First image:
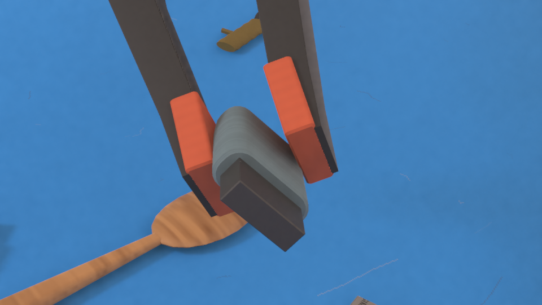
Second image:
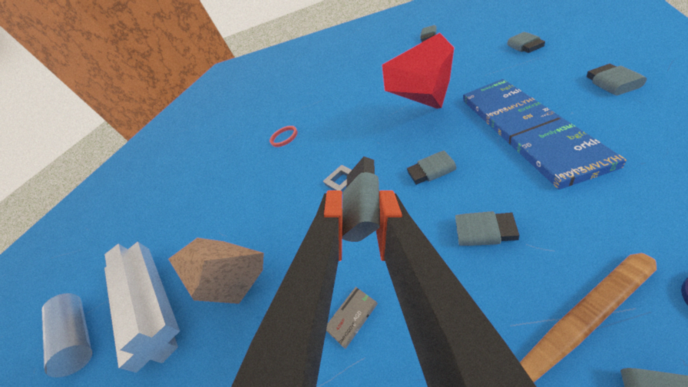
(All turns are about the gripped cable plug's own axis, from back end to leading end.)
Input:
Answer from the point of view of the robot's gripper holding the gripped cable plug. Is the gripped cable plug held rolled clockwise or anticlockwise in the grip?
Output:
Clockwise
